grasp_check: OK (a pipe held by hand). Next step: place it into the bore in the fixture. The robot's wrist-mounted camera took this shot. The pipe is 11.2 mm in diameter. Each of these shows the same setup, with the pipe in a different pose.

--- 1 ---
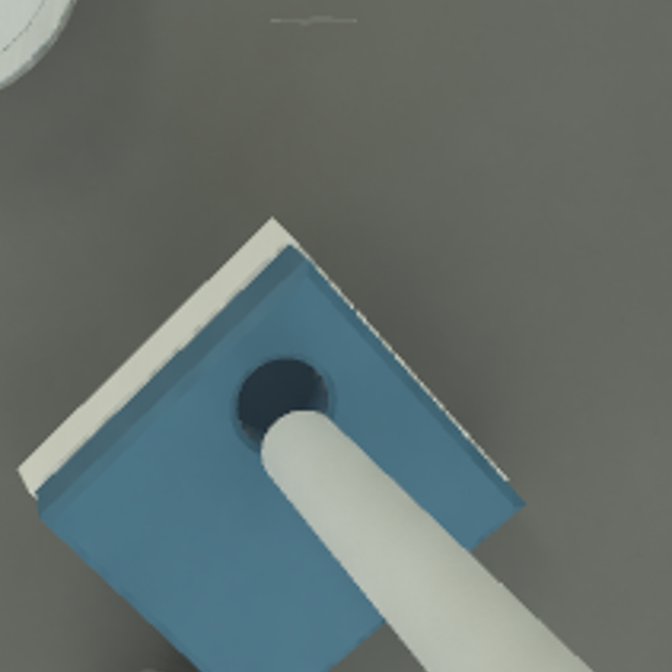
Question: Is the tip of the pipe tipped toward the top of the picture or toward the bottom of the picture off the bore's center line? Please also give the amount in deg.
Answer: 0°
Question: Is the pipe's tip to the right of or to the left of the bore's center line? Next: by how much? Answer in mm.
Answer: 2.1 mm right
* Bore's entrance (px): (283, 406)
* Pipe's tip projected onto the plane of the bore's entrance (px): (295, 440)

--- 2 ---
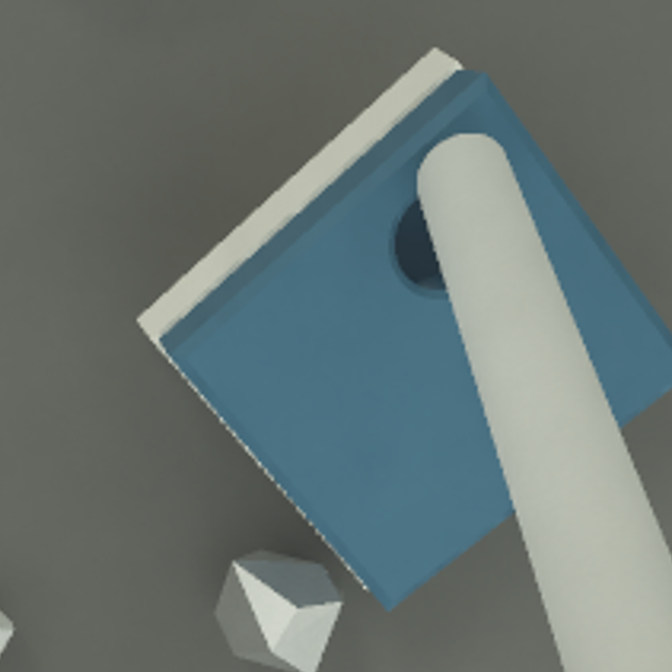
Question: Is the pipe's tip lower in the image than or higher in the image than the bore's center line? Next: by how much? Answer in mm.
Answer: 7.6 mm higher
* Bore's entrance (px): (446, 239)
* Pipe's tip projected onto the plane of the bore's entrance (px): (456, 175)

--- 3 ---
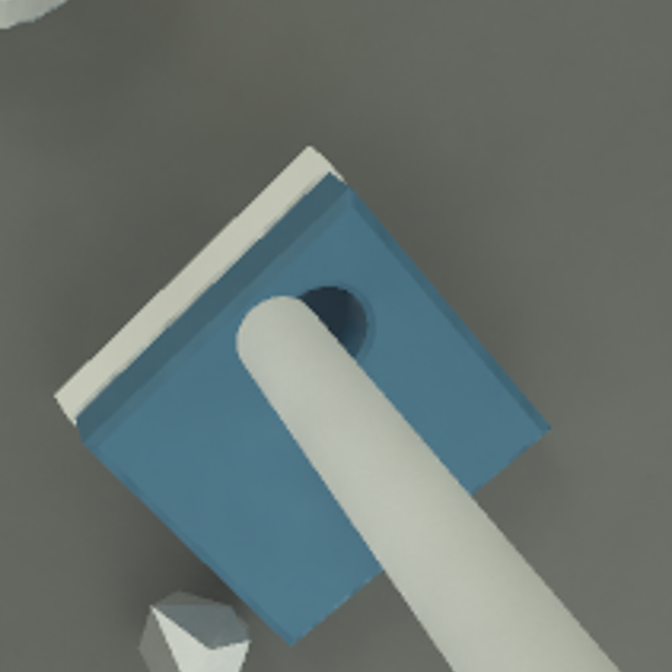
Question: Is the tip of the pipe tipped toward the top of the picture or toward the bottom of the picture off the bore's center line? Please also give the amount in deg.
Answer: 5° up
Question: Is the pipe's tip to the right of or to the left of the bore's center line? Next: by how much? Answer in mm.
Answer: 10.6 mm left
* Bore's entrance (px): (324, 333)
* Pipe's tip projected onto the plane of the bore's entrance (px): (254, 308)
